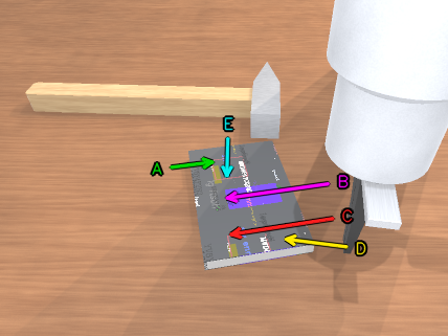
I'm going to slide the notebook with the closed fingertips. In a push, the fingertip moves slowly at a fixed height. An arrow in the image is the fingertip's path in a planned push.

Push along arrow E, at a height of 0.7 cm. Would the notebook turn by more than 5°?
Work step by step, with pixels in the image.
The push goes from [227, 138] to [226, 175].
In the image, it goes mostly down.
The center of mass is at [243, 195].
The push's line passes left of the center of mass.
Pushing down, left of the center of mass, turns it counterclockwise.
Answer: Yes.
